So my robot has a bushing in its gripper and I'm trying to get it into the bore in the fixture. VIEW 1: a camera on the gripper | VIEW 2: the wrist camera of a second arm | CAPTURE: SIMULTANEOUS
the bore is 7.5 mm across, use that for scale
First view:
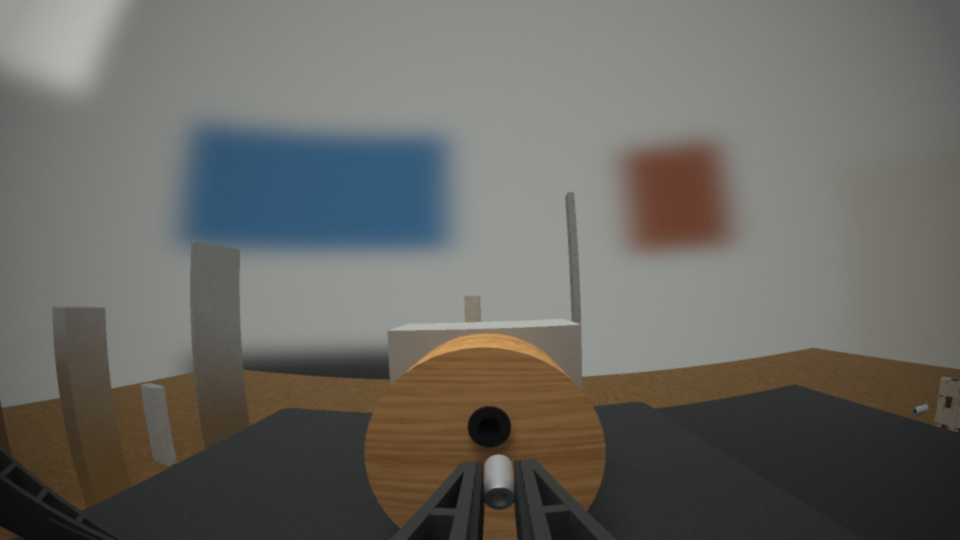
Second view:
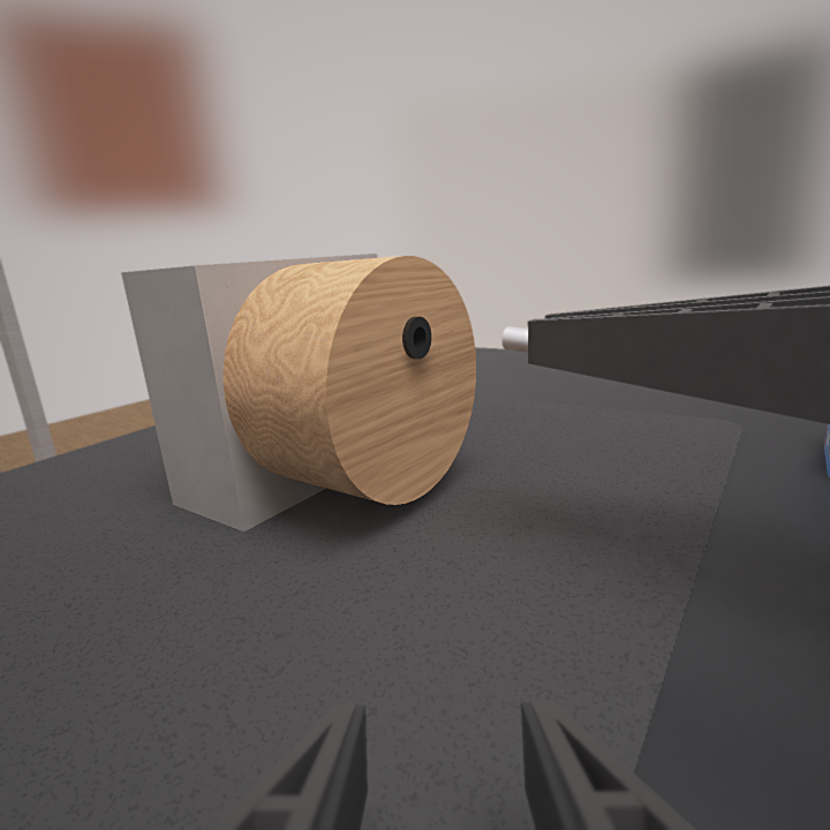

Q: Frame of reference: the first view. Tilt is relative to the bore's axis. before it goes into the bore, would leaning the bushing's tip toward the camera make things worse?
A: yes

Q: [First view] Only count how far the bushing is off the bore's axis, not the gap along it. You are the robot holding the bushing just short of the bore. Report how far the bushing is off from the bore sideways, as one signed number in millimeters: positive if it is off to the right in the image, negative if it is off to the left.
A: +2.6 mm

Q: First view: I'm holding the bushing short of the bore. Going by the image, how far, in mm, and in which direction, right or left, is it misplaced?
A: 2.6 mm, right

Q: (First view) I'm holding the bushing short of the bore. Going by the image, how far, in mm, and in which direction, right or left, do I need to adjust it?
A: 2.6 mm, left
